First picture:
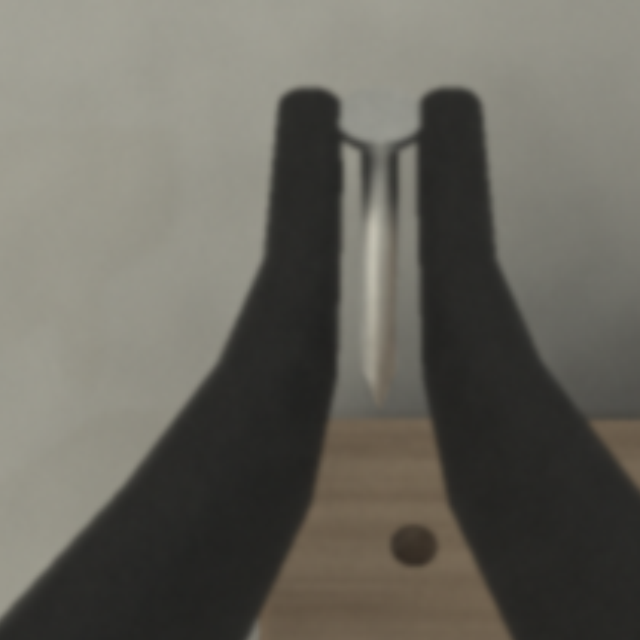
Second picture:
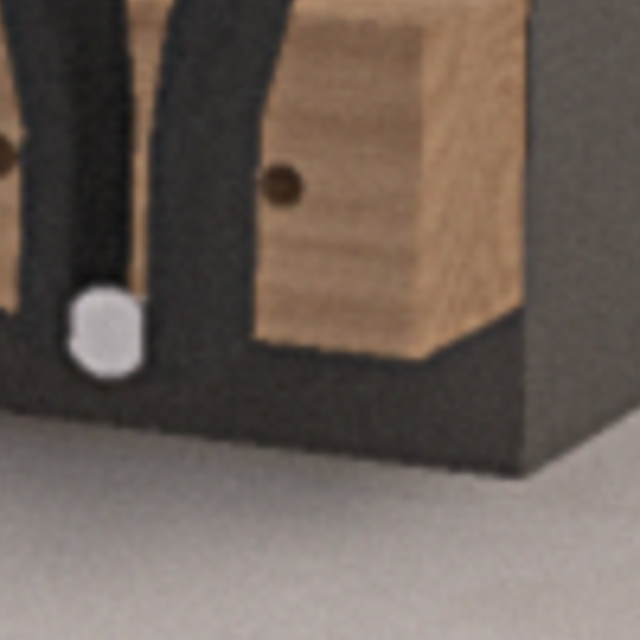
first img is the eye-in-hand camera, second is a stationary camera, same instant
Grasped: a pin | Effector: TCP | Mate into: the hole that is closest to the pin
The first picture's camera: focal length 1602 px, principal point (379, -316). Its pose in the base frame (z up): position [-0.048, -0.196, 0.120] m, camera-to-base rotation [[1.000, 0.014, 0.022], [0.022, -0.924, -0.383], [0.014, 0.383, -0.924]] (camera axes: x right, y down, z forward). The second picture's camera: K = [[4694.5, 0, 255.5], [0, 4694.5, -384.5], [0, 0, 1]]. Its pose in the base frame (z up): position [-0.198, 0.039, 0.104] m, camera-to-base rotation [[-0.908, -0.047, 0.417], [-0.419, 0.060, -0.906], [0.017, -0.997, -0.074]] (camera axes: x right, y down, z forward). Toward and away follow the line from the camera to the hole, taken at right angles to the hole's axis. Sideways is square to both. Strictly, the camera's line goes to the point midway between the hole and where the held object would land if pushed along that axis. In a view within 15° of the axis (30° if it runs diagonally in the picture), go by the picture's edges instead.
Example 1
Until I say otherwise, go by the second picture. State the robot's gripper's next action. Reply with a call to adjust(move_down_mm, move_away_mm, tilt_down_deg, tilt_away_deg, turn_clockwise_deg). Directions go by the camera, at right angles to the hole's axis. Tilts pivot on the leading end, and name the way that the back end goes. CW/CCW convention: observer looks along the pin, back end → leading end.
adjust(-4.9, 0.8, -1, 1, 0)
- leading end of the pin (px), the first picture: (379, 405)
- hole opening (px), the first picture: (414, 545)
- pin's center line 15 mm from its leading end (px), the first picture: (379, 258)
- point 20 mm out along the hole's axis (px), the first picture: (422, 354)
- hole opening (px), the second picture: (281, 185)
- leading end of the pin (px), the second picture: (259, 261)
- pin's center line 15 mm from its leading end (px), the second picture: (181, 298)
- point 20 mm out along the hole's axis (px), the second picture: (175, 229)
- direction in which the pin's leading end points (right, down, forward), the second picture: [0.40, -0.06, 0.91]
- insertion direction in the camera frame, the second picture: [0.42, -0.06, 0.91]
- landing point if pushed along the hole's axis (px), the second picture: (313, 238)
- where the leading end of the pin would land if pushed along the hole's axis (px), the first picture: (377, 502)

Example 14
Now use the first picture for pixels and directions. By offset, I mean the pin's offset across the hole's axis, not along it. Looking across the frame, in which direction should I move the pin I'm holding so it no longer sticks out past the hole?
To the right.

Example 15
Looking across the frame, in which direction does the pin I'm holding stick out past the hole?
To the left.
